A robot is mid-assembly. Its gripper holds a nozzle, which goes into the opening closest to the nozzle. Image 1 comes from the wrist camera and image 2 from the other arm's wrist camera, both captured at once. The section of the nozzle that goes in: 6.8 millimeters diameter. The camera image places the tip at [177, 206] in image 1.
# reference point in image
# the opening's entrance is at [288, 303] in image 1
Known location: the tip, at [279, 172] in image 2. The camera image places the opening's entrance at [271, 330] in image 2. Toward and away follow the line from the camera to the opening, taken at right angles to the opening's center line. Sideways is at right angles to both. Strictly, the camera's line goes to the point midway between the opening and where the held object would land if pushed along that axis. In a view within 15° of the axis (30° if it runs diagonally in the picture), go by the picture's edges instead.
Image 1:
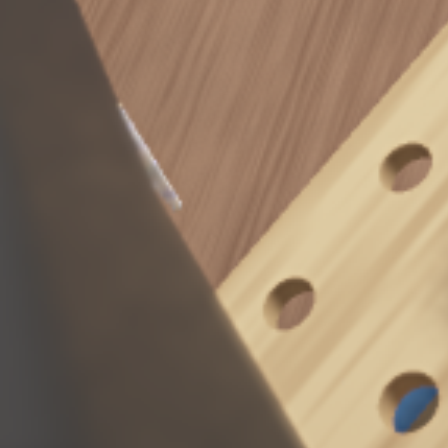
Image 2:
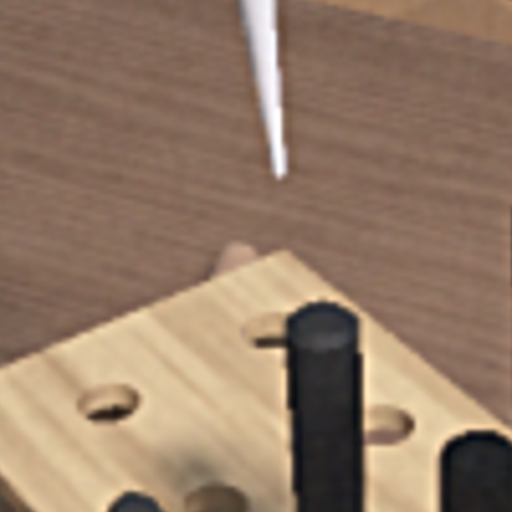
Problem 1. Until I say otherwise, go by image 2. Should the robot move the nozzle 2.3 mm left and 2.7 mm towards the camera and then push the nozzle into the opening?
No. Swing the nozzle's back end 4° right and 9° away from the camera, pivoting on its tip. Then make that move, and push it straight in.
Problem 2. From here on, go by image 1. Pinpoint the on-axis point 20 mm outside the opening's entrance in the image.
[209, 223]
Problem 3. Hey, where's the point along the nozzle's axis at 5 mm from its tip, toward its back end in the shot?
[161, 185]
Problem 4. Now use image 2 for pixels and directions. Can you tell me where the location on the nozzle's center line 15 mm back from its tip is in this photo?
[266, 79]
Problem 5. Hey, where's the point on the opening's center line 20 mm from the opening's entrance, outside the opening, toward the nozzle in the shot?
[263, 204]
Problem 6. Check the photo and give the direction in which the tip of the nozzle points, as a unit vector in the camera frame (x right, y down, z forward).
[0.04, 0.65, 0.75]
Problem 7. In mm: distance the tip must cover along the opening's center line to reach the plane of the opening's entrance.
23.0 mm
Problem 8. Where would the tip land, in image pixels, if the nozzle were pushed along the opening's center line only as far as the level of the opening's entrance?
[287, 317]
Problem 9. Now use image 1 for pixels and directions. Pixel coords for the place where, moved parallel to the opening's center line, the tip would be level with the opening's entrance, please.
[269, 298]
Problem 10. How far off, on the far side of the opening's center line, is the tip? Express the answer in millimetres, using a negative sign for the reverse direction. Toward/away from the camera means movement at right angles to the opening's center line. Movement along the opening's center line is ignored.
3.3
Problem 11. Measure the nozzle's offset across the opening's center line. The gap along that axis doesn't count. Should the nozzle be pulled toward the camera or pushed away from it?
pulled
